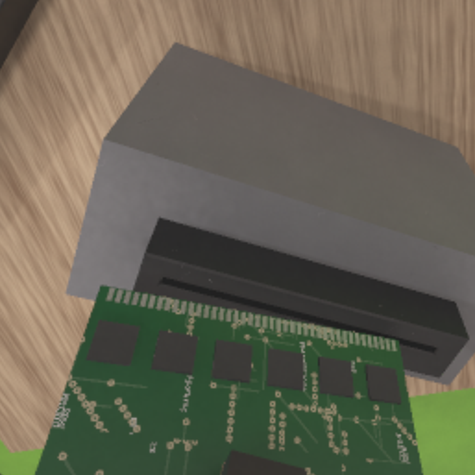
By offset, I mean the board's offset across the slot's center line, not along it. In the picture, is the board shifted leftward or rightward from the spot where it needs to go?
It's shifted leftward.

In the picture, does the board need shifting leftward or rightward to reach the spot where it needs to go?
It needs shifting rightward.

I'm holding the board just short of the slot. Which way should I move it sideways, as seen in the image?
Right.

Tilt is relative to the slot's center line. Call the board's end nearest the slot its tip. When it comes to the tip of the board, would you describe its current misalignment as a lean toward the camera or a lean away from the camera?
Toward

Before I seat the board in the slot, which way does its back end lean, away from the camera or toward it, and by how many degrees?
Away from the camera, by 11 degrees.

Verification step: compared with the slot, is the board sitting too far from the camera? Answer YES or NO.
NO

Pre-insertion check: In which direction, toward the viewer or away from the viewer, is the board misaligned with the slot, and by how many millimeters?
Toward the viewer, 6.4 mm

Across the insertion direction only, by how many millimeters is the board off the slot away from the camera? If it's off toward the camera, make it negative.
-6.4 mm
